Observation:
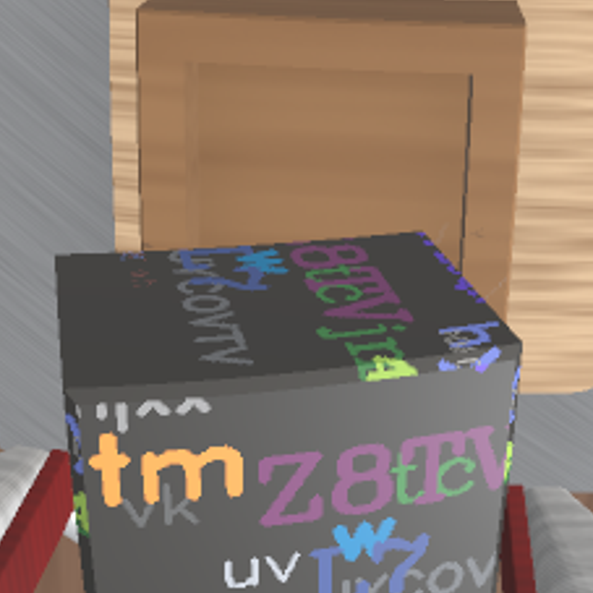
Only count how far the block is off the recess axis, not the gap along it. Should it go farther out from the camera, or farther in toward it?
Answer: Farther in toward the camera, 6.4 mm.
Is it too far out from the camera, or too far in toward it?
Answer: Too far out from the camera, 6.4 mm.
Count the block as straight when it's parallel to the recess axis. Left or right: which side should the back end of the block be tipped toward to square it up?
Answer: Left
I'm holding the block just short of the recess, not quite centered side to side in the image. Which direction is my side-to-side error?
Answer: Leftward.
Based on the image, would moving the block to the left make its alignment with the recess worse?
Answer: Yes
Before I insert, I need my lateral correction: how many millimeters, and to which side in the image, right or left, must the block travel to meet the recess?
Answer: 2.6 mm, right
